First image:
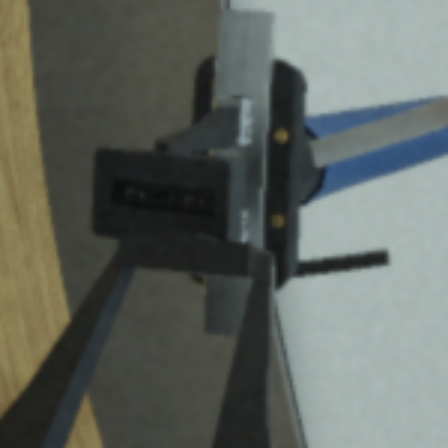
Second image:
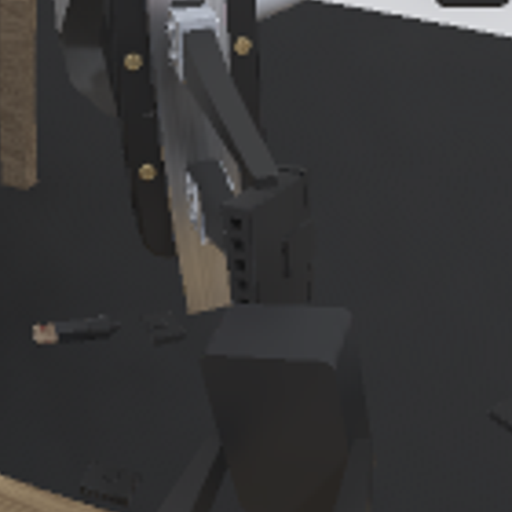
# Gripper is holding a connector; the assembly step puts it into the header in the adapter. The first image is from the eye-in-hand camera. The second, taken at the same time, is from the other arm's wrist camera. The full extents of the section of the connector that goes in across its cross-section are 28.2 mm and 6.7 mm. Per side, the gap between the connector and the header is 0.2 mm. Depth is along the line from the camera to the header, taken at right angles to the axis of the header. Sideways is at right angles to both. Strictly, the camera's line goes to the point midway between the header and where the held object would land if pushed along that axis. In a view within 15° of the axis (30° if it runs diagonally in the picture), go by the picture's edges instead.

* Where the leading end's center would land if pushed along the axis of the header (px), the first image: [225, 255]
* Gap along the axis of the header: 10.0 mm
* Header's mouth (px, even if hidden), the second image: [307, 384]
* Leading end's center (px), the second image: [241, 275]
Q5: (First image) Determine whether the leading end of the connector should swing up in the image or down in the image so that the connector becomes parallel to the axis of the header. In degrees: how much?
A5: 15 degrees up
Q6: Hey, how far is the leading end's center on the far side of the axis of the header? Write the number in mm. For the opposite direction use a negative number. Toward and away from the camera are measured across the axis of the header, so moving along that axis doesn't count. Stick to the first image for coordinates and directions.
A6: -9.3
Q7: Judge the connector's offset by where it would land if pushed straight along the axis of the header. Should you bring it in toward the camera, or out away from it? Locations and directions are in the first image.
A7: Out away from it
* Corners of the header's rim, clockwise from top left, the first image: [111, 177], [215, 189], [214, 217], [110, 204]
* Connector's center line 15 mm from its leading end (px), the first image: [192, 257]
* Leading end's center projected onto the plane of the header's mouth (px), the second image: [224, 303]
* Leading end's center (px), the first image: [215, 262]
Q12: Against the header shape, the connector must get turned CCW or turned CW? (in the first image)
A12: CW
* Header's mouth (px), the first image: [161, 197]
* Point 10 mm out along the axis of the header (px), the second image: [318, 353]
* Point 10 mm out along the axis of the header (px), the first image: [147, 200]
